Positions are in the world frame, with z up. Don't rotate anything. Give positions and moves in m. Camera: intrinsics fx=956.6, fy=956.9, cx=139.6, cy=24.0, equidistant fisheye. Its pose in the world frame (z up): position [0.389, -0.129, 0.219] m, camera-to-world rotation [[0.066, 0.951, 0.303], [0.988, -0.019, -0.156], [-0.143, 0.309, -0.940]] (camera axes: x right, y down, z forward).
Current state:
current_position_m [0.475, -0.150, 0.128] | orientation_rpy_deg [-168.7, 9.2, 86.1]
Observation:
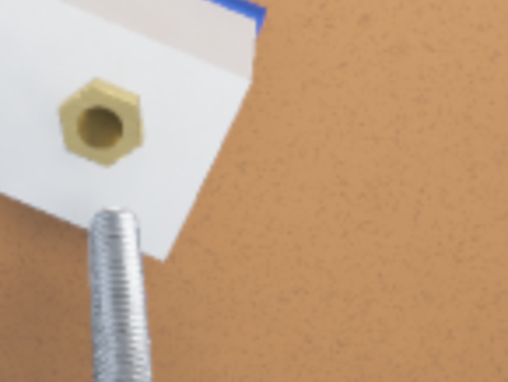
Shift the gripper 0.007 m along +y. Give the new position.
[0.475, -0.143, 0.128]
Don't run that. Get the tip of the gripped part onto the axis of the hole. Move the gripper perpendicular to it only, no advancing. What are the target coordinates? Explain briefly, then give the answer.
Now at [0.475, -0.150, 0.128]
Move by [-0.003, -0.007, 0.000]
x: 0.475 - 0.003 = 0.472
y: -0.150 - 0.007 = -0.157
z: 0.128 + 0.000 = 0.128
=> [0.472, -0.157, 0.128]
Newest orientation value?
[-168.7, 9.2, 86.1]
